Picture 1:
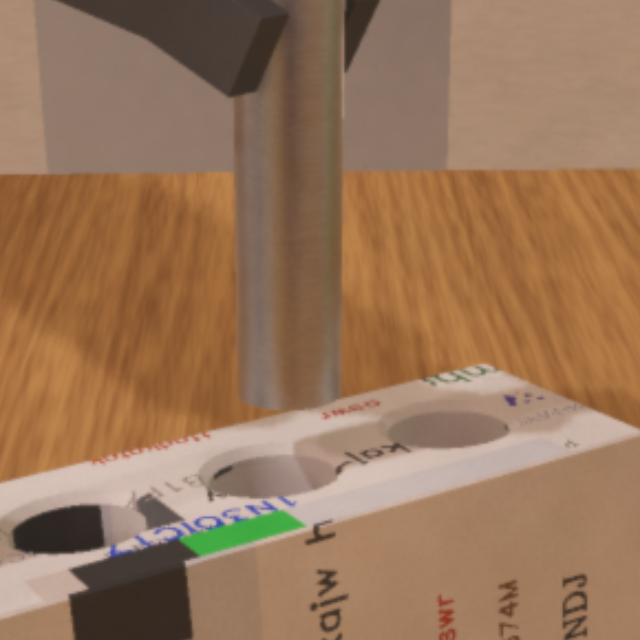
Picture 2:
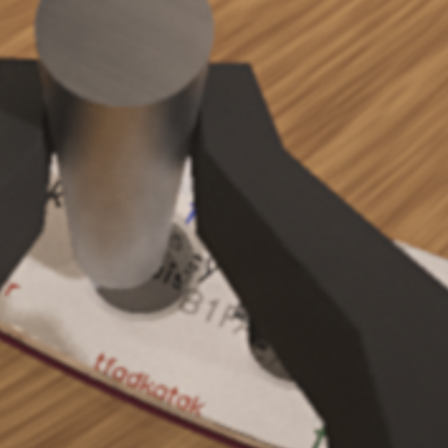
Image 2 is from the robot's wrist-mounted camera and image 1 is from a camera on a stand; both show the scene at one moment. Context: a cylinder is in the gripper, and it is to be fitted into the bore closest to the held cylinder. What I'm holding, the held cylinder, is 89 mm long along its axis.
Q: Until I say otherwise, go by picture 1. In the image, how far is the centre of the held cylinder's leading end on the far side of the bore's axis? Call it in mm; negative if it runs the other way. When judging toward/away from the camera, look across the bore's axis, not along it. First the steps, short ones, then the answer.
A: Tip at (289, 392), bore at (272, 469)
Gap along the axis ≈ 13.0 mm
Pushed straight in, it lands at (294, 460)
Its miss has a component of 6.9 px to the far side
Scale that way ≈ 2.04 px/mm
Offset = 6.9 / 2.04 = 3.4 mm
=> 3.4
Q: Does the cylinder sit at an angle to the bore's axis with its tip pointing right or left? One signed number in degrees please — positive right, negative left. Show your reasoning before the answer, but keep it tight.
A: Tip at (289, 392)
50 mm back along its center line: (288, 110)
If it were straight, that would be at (267, 109)
The difference has a component of 20.6 px right
At about 6.0 px/mm, that's 20.6 / 6.0 = 3.4 mm
Its back end leans asin(3.4 / 50) = 4° that way, so its tip points left
=> -4
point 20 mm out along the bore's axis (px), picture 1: (264, 362)
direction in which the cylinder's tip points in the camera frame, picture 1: [-0.02, 0.93, 0.36]
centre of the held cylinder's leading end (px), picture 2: (119, 244)
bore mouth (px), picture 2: (141, 260)
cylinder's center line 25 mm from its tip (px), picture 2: (120, 208)
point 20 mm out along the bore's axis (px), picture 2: (147, 243)
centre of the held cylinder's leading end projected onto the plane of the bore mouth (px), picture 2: (117, 255)
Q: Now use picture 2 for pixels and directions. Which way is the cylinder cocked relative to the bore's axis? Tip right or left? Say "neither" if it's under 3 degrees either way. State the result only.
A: neither
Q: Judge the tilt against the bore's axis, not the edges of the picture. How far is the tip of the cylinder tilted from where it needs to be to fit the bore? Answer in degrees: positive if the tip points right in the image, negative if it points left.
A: +2°
